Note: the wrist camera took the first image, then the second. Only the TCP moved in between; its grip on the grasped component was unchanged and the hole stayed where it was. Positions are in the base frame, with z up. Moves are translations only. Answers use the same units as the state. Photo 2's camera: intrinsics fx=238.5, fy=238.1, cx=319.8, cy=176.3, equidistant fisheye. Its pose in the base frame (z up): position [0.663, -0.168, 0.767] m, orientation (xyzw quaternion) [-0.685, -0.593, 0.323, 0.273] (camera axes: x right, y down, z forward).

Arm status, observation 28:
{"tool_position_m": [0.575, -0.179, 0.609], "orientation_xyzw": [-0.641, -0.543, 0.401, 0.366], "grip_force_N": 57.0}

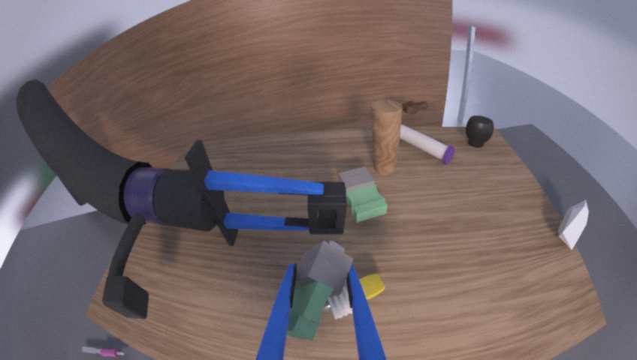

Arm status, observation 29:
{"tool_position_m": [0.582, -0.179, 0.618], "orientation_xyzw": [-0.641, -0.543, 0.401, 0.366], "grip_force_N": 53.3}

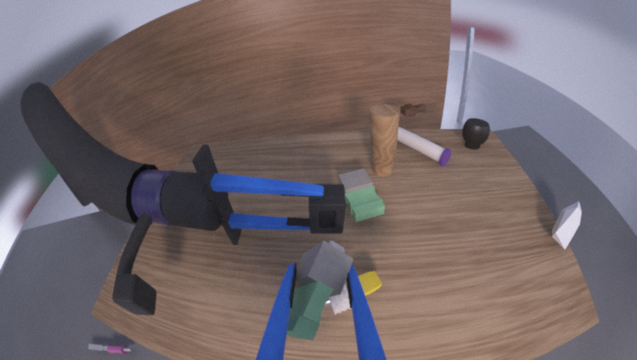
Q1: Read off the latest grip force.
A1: 53.3 N

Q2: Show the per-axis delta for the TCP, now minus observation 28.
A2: [0.007, 0.000, 0.009]
